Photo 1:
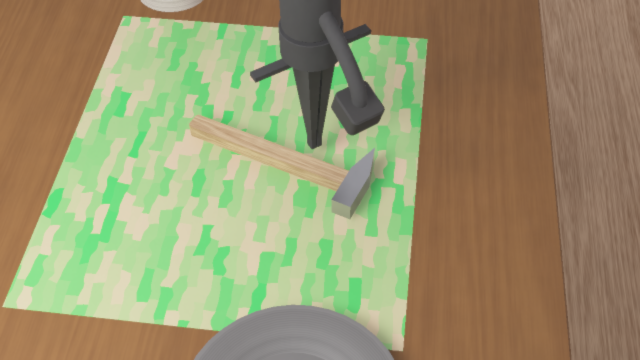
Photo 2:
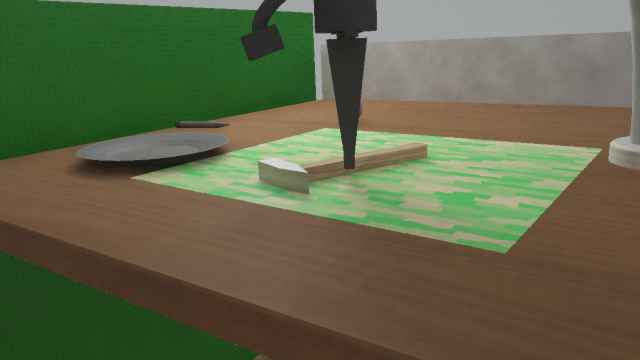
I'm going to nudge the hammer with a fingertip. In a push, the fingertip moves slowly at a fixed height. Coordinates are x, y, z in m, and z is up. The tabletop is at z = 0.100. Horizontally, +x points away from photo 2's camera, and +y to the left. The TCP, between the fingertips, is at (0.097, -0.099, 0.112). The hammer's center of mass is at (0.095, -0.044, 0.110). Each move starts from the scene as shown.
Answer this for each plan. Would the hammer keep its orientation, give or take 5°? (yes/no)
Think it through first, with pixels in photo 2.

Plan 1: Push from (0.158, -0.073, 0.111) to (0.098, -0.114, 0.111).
Center of mass: (294, 172)
Path: (322, 156) to (364, 167)
Looking along the push, its line passes 0.059 m left of the center of mass.
Pushing on the left turns it clockwise.
Answer: no

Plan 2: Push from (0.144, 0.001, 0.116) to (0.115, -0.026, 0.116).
Center of mass: (294, 172)
Path: (254, 157) to (276, 162)
The line of the push goes through the center of mass.
That leaves almost no lever to turn it.
Answer: yes

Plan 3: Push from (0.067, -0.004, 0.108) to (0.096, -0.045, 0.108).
Center of mass: (294, 172)
Path: (249, 183) to (295, 174)
The line of the push goes through the center of mass.
That leaves almost no lever to turn it.
Answer: yes

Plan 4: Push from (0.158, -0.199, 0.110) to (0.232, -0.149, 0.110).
Center of mass: (294, 172)
Path: (436, 153) to (383, 143)
Looking along the push, its line passes 0.163 m right of the center of mass.
Pushing on the right turns it counterclockwise.
Answer: no

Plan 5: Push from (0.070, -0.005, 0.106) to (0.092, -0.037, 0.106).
Center of mass: (294, 172)
Path: (252, 184) to (286, 177)
Looking along the push, its line passes 0.001 m left of the center of mass.
That leaves almost no lever to turn it.
Answer: yes

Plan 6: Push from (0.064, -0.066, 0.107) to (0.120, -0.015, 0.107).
Center of mass: (294, 172)
Path: (316, 182) to (268, 170)
Looking along the push, its line passes 0.005 m left of the center of mass.
Pushing on the left turns it clockwise.
Answer: no

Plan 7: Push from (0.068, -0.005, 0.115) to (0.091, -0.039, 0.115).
Center of mass: (294, 172)
Path: (251, 175) to (288, 168)
Looking along the push, its line passes 0.001 m right of the center of mass.
That leaves almost no lever to turn it.
Answer: yes
